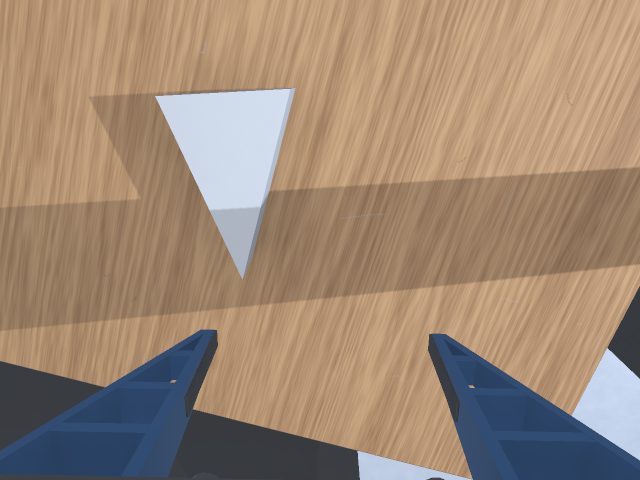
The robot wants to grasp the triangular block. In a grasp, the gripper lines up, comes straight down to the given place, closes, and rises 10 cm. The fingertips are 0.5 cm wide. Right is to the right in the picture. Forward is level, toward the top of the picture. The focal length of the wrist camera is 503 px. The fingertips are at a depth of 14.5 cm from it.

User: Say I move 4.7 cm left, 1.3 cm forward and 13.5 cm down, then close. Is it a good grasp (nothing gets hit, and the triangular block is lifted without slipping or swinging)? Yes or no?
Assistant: Yes

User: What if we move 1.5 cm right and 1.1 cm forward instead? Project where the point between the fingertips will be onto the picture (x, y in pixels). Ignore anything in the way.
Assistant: [377, 306]

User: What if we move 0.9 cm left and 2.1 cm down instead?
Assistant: [294, 307]

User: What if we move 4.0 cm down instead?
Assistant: [324, 286]
